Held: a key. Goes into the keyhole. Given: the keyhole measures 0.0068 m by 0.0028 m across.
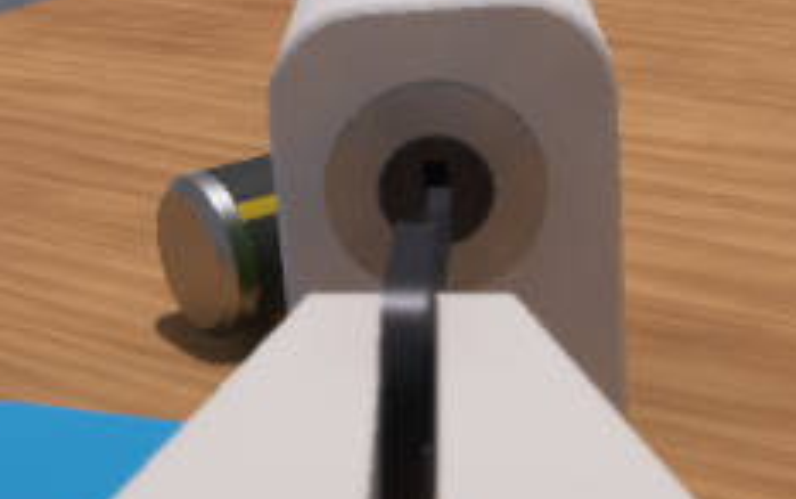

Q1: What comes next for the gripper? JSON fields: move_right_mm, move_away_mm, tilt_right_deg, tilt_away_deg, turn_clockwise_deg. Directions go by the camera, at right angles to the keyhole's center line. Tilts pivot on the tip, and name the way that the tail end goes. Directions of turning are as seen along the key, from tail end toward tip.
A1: {"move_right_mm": -0.5, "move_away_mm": 1.0, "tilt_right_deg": 3, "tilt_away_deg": 0, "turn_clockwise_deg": -4}
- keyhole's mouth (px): (436, 191)
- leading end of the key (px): (441, 204)
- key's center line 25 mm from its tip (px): (426, 299)
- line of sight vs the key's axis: 20°
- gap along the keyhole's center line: 6.9 mm
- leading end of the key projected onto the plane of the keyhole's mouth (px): (441, 182)
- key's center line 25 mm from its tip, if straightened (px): (442, 298)
